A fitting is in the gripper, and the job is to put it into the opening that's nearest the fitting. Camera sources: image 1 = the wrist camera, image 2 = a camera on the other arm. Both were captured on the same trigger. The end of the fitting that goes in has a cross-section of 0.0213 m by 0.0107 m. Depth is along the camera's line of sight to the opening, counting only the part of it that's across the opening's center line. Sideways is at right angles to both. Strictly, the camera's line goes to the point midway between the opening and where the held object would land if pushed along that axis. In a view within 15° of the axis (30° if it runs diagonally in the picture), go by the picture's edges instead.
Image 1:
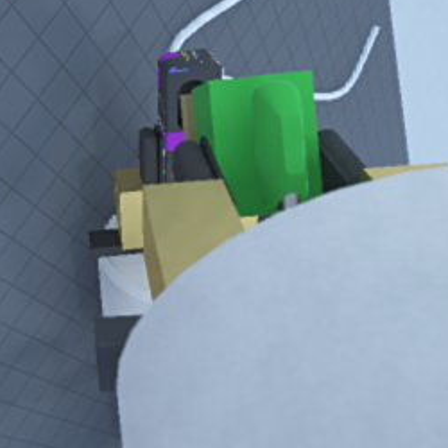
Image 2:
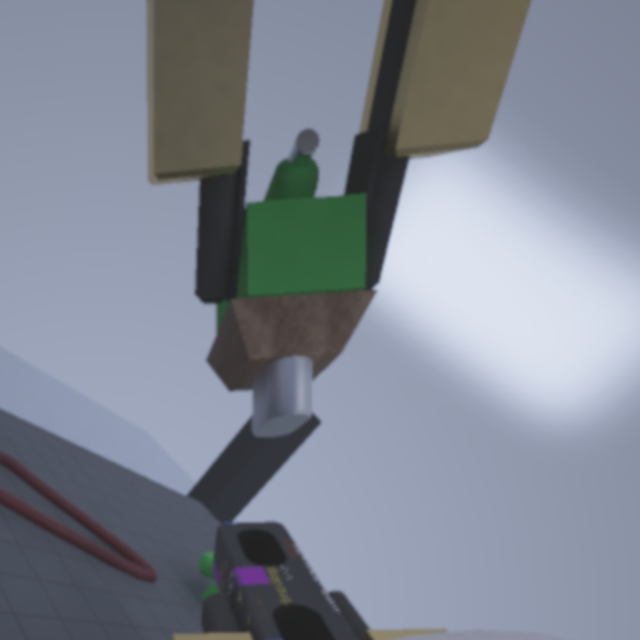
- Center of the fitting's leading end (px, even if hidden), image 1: (218, 146)
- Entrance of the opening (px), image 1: (192, 106)
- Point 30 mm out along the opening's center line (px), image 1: (214, 146)
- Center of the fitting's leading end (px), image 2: (280, 426)
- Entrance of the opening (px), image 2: (260, 546)
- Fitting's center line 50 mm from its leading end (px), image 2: (279, 216)
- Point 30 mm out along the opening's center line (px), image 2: (280, 443)
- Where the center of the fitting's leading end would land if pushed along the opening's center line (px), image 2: (259, 543)
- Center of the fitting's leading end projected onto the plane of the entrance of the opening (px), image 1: (192, 101)
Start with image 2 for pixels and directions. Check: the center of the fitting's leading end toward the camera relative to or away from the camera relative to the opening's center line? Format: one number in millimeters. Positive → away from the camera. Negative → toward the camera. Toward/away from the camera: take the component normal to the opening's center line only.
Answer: 2.0
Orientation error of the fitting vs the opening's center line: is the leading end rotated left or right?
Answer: Right
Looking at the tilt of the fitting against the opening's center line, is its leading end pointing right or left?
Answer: Right
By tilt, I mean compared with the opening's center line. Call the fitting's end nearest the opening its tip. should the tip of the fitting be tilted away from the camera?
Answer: yes
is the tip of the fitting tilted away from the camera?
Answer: no
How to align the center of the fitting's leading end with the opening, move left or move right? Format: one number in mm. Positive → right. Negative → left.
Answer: 0.7
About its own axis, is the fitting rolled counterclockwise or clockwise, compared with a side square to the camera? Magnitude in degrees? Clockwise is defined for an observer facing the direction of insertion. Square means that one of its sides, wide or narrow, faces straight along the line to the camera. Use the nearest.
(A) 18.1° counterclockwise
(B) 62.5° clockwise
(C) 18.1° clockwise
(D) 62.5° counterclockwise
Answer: A
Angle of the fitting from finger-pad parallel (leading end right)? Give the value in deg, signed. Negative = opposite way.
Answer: -0.7
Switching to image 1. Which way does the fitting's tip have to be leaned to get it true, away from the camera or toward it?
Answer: Toward
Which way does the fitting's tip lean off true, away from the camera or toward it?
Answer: Away
